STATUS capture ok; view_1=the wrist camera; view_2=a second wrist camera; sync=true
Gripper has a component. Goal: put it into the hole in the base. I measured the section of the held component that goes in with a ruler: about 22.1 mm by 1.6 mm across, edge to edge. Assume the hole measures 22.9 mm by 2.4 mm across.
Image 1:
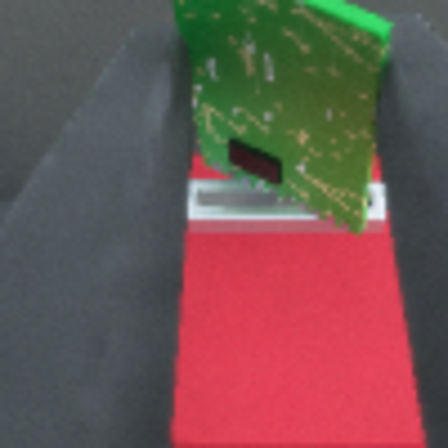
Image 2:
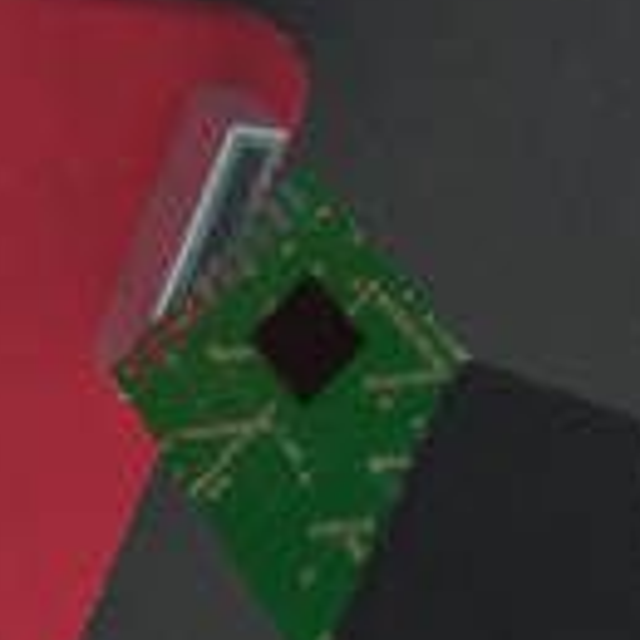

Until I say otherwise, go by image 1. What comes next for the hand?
Twist the component 25 degrees counterclockwise, as seen from its rear end. Then slide it straight in.
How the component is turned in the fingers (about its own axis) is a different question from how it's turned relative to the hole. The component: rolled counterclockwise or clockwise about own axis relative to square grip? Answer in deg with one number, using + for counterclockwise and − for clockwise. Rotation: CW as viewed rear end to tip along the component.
-29
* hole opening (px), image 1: [285, 198]
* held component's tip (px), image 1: [284, 196]
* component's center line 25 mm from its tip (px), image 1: [281, 135]
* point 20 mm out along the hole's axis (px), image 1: [283, 151]
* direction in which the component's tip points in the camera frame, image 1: [-0.06, 0.37, 0.93]
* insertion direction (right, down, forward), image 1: [-0.05, 0.37, 0.93]
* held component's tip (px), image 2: [209, 270]
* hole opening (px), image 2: [205, 270]
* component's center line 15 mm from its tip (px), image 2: [293, 381]
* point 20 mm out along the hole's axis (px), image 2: [320, 421]
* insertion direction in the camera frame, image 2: [-0.56, -0.50, 0.66]
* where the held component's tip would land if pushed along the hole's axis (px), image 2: [209, 269]
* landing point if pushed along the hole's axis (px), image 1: [284, 196]
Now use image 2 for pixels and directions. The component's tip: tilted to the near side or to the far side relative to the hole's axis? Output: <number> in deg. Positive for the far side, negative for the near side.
0
